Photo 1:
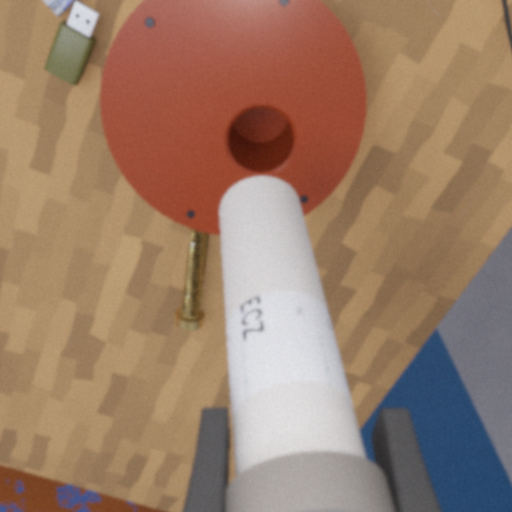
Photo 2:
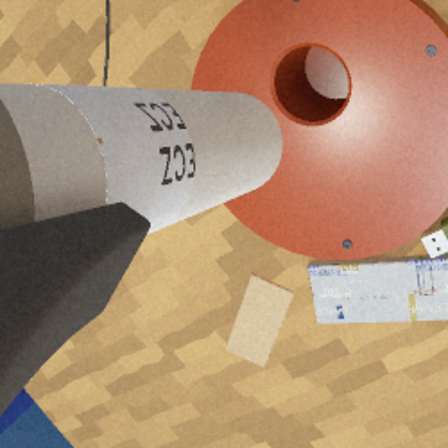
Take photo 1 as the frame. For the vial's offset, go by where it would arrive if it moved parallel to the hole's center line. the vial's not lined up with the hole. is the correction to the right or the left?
to the right
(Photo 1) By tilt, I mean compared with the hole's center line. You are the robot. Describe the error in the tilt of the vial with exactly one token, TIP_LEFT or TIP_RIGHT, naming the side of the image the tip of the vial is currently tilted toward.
TIP_LEFT
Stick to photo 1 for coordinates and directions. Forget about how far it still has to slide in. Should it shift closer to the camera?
No
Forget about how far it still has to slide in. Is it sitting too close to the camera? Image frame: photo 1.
Yes
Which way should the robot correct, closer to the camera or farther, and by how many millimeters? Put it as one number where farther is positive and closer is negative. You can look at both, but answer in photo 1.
+1.5 mm
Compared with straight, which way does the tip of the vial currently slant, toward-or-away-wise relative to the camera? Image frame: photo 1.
Toward the camera
